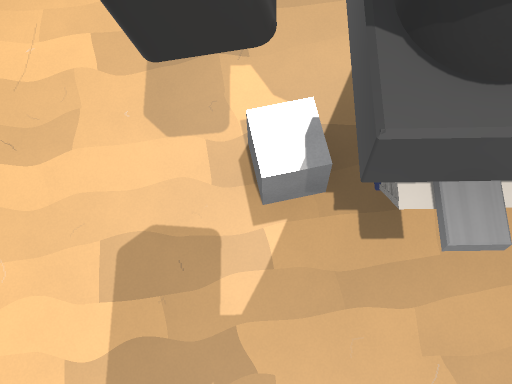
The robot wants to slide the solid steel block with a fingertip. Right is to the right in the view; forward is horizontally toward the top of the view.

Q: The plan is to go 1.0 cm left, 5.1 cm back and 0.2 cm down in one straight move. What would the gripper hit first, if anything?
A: Nothing
